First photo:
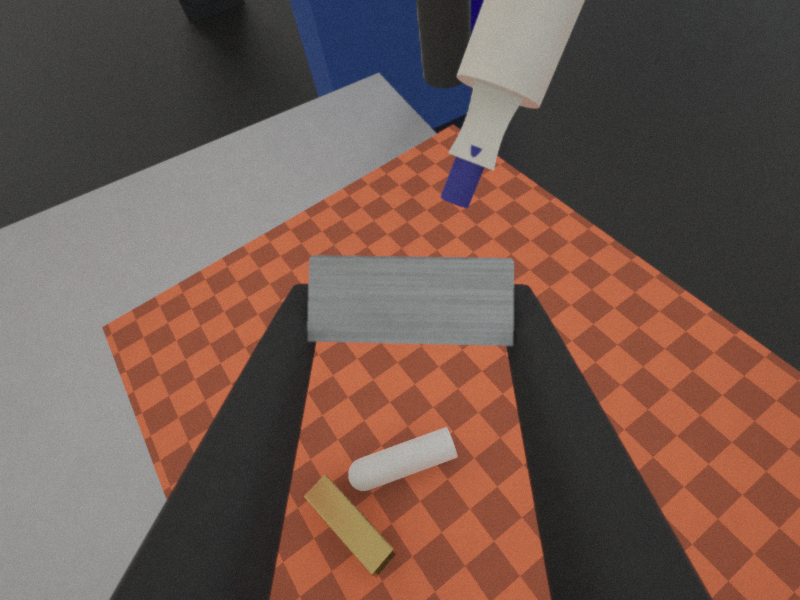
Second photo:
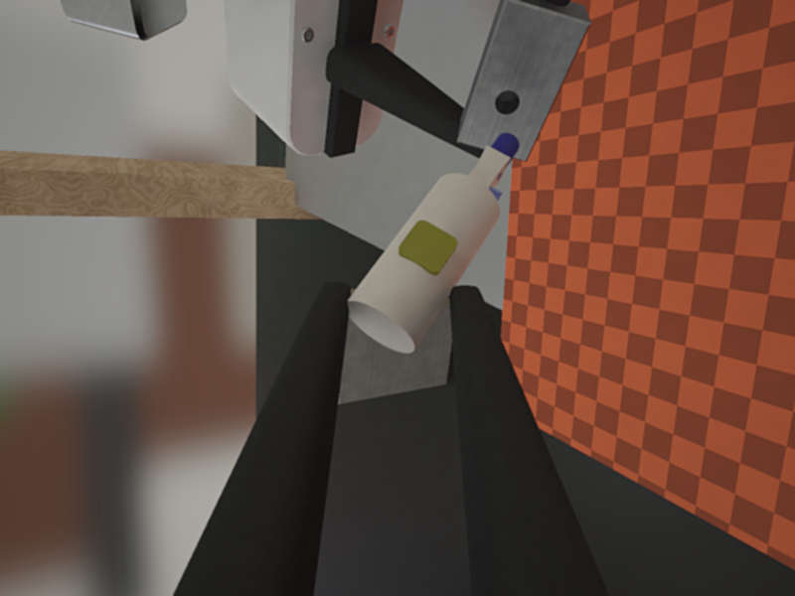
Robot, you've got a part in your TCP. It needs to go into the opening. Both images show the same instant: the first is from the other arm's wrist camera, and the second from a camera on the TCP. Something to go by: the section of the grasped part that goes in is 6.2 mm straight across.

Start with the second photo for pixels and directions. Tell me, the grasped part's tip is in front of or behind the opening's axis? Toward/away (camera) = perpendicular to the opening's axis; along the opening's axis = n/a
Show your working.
The second photo: tip at [508, 142], opening at [507, 102]
The first photo: tip at [454, 203], opening at [431, 262]
Let g be the gap along the axis, d the offset away from the second photo's camera, and s the offset to the right in the second photo
s ≈ 0.4 mm
In the second photo it looks 9.5 mm out along the axis: 0.38 g + 0.92 d = 9.5
In the first photo it looks 12.3 mm out along the axis: 0.99 g - 0.04 d - 0.1 s = 12.3
Solving: g = 12.7 mm, d = 5.1 mm
Answer: behind
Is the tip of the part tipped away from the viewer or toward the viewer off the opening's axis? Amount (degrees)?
12° toward
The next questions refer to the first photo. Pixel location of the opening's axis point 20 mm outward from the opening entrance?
[432, 164]
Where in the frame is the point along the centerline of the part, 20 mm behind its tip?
[492, 105]
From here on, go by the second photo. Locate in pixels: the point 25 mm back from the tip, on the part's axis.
[461, 209]
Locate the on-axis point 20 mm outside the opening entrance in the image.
[507, 137]
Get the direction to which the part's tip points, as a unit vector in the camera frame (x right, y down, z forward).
[0.53, -0.75, 0.39]
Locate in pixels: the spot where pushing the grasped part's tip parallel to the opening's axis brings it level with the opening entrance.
[508, 121]
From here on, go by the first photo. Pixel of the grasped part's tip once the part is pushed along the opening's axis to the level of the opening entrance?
[453, 263]
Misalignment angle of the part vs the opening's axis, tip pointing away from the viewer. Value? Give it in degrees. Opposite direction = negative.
19
